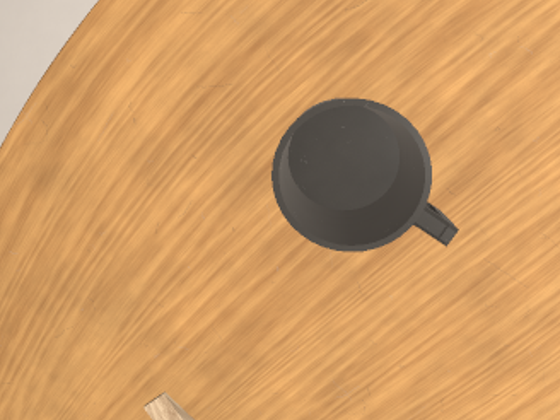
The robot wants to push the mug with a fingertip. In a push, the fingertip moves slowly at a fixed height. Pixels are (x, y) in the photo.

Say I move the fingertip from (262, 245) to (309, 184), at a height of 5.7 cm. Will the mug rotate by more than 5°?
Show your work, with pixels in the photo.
In the photo, it goes mostly up.
The center of mass is at (355, 169). Projected to the push's height, it's at (359, 176).
The push's line passes left of the center of mass.
Pushing up, left of the center of mass, turns it clockwise.
Answer: Yes
